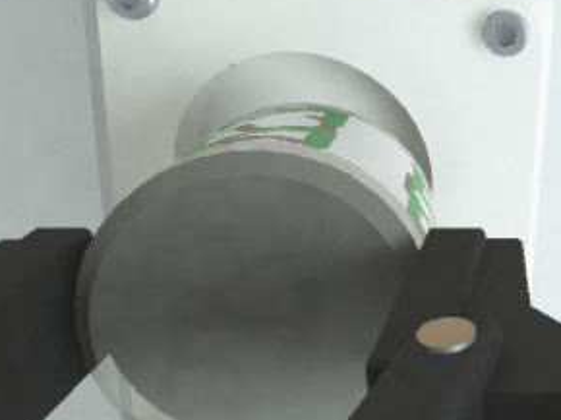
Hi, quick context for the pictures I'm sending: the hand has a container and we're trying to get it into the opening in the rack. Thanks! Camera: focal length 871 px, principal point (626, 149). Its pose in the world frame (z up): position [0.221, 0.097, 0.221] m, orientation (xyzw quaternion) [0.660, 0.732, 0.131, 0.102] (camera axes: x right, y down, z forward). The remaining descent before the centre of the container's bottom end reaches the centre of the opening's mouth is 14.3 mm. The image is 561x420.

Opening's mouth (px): (304, 176)
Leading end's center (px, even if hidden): (309, 222)
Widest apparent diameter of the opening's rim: 265 px
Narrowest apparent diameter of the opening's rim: 230 px
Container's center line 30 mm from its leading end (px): (266, 303)
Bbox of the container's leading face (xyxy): [192, 115, 421, 324]
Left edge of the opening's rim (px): (175, 177)
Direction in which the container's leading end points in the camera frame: [-0.20, -0.20, 0.96]
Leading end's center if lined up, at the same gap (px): (270, 213)
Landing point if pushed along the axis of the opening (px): (339, 185)
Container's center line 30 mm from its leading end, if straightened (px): (219, 338)

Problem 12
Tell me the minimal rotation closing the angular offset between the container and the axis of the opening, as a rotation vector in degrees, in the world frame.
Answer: [9, 8, 0]

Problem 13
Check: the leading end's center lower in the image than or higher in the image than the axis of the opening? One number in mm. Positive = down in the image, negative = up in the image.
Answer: +1.5

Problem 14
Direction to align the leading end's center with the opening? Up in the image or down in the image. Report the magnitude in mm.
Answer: Up, 1.5 mm

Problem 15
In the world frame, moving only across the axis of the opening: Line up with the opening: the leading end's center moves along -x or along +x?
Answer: -x

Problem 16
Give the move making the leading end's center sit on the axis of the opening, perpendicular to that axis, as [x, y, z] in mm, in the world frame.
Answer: [-0.9, -5.3, 0.0]

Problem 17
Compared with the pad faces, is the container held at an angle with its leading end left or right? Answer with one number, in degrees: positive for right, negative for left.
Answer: -10

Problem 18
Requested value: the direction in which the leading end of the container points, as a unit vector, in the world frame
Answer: [0.14, -0.16, -0.98]

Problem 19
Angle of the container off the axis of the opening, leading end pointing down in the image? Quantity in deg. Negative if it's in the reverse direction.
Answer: +7

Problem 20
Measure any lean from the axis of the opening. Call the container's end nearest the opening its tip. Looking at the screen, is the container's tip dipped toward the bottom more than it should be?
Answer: Yes

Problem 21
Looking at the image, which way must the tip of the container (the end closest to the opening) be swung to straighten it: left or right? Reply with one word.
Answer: right

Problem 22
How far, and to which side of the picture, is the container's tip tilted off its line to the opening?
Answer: 10° to the left
